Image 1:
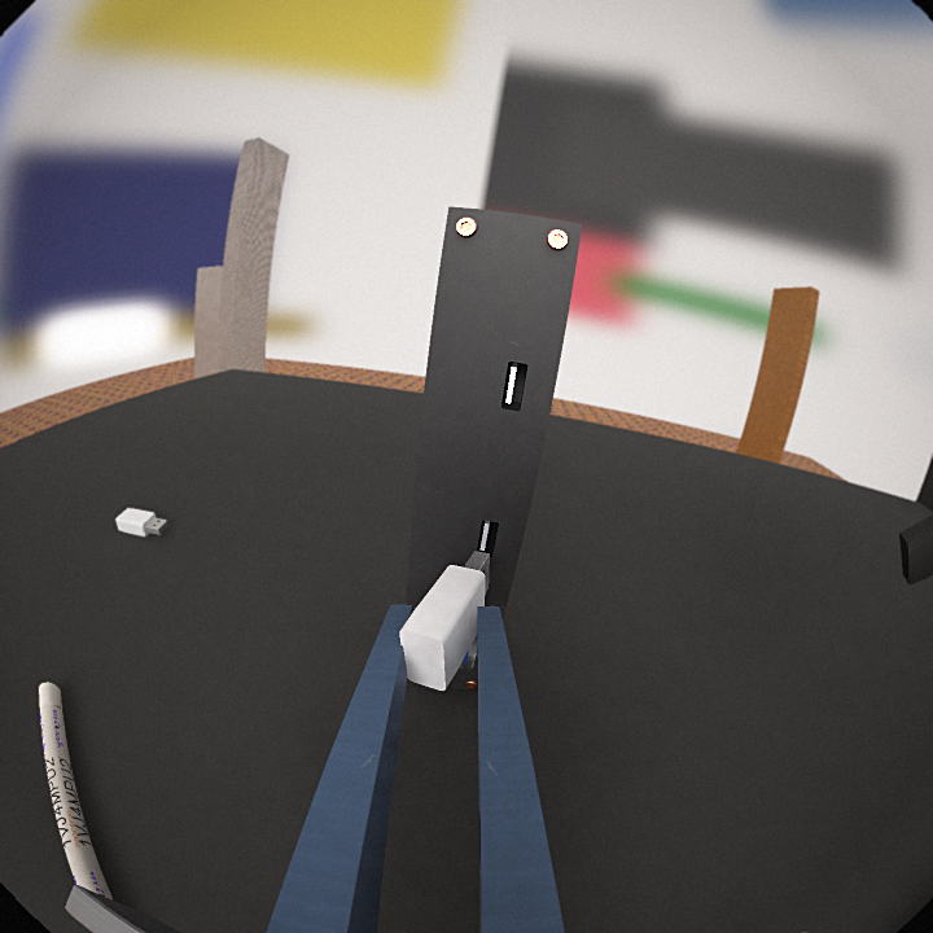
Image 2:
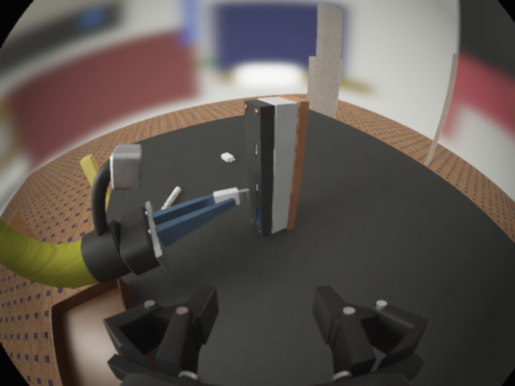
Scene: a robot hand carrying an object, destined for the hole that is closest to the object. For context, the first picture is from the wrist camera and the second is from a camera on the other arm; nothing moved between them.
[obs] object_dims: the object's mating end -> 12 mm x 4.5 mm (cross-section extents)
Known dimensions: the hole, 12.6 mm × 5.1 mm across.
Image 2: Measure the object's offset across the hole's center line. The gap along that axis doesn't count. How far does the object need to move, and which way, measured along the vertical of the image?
3 mm toward the top

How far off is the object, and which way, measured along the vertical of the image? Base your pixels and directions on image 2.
3 mm toward the bottom

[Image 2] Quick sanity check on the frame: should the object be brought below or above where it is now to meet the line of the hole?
Above

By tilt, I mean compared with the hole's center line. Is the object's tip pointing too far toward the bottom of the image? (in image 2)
Yes

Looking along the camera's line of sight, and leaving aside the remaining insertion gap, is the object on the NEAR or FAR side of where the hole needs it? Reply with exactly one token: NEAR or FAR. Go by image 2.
FAR

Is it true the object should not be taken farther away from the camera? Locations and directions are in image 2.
Yes

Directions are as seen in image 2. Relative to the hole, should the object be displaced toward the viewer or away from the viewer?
Toward the viewer

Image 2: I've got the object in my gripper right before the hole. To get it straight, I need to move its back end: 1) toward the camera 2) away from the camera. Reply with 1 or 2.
1

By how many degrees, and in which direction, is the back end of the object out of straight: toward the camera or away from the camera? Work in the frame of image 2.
9°, away from the camera

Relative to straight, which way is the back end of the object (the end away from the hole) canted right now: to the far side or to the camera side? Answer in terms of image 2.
Far side
